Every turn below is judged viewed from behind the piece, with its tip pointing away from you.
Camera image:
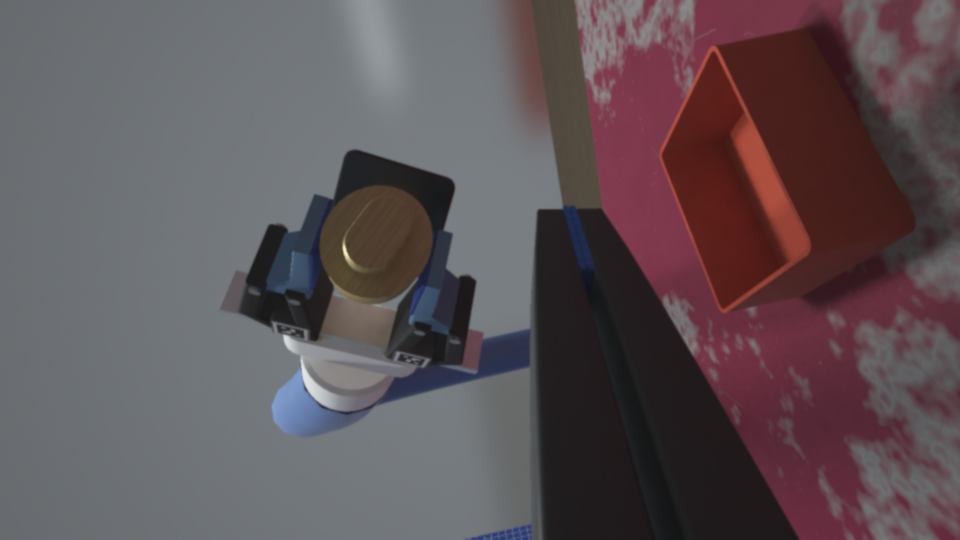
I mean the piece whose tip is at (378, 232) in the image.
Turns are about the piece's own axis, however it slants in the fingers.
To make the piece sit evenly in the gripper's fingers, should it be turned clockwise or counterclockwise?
clockwise
